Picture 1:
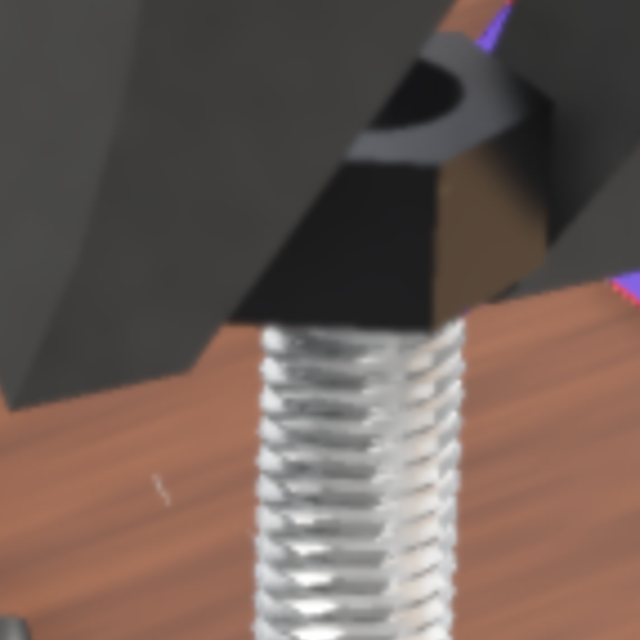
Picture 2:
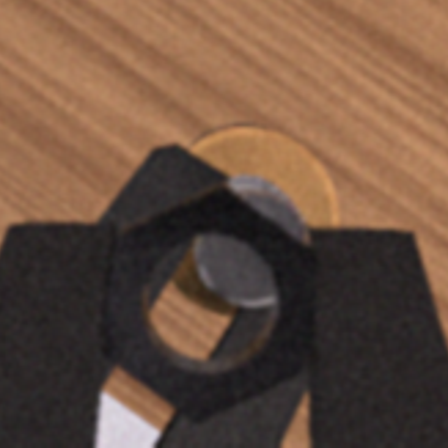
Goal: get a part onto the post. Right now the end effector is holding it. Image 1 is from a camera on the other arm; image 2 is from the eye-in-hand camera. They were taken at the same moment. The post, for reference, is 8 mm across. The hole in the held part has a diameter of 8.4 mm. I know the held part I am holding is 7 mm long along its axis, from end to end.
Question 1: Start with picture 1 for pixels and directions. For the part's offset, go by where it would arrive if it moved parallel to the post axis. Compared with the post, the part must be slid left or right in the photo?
Right

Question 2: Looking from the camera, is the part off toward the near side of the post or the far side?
Near side

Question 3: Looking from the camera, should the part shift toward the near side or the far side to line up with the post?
Far side
